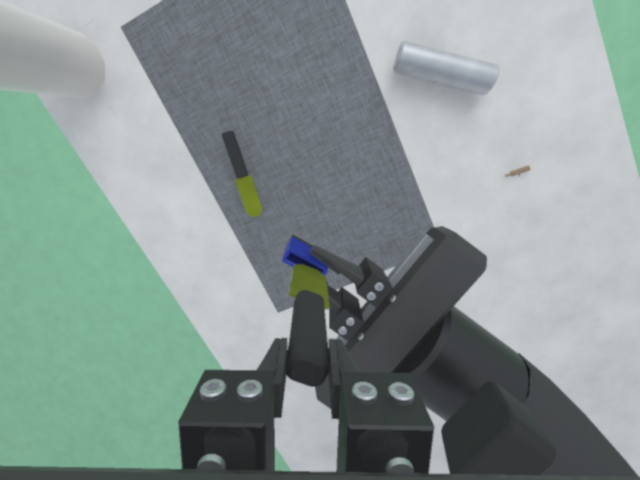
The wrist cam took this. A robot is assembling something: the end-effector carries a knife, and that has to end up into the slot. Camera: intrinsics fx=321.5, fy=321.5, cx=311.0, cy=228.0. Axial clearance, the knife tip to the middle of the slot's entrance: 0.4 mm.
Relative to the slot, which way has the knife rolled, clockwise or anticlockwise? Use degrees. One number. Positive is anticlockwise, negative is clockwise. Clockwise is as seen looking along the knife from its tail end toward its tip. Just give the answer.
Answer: 9
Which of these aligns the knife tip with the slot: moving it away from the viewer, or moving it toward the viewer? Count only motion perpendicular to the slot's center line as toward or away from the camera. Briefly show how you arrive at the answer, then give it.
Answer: Tip at (309, 267), slot at (305, 265)
Gap along the axis ≈ 0.4 mm
Pushed straight in, it lands at (309, 267)
Its miss has a component of 2.1 px away from the viewer
Scale that way ≈ 1.44 px/mm
Offset = 2.1 / 1.44 = 1.5 mm
Answer: Toward
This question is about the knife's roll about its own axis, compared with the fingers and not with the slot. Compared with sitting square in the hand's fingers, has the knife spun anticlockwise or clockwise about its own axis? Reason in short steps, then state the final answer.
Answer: Across its tip, its midline runs from (302, 265) to (316, 270)
Square in the fingers, that would run from (301, 267) to (317, 268)
So it's rolled about 21° clockwise
Answer: Clockwise
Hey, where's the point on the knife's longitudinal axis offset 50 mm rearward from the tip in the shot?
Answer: (309, 300)
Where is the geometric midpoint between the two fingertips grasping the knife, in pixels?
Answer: (307, 352)
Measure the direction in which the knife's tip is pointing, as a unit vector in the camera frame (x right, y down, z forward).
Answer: [0.00, -0.21, 0.98]
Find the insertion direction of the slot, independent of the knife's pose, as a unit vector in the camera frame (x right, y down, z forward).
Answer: [0.00, -0.21, 0.98]
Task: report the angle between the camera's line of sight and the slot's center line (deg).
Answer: 19 degrees
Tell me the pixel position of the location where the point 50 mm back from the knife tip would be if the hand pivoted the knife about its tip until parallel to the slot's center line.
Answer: (309, 300)
